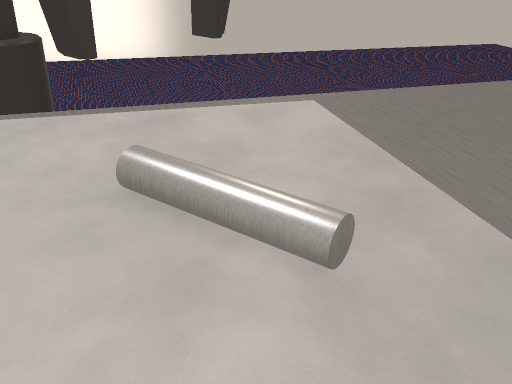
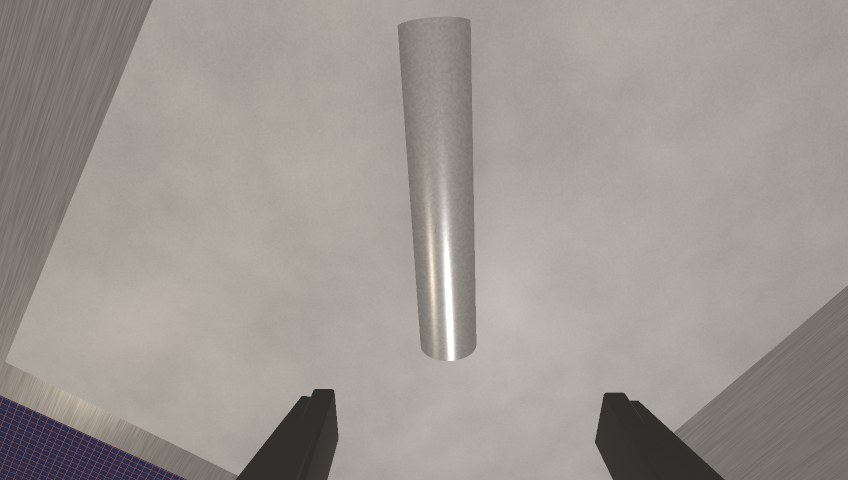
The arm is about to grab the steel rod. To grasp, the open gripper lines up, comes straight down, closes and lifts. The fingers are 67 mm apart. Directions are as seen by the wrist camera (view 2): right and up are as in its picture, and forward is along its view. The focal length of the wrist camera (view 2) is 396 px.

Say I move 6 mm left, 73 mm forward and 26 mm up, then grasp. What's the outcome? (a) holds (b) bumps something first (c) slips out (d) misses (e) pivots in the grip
a

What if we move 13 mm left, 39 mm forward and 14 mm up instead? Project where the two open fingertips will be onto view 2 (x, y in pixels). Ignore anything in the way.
[325, 327] and [514, 329]

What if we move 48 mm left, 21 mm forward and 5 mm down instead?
[198, 399] and [413, 402]

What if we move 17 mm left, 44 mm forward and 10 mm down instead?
[317, 389] and [499, 392]

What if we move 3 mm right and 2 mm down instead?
[347, 422] and [608, 426]

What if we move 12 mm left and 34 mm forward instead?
[324, 370] and [519, 372]

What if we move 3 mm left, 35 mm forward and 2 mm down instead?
[350, 374] and [544, 376]

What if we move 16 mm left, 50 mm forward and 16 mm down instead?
[322, 398] and [497, 400]

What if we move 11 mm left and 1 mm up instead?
[296, 410] and [557, 414]
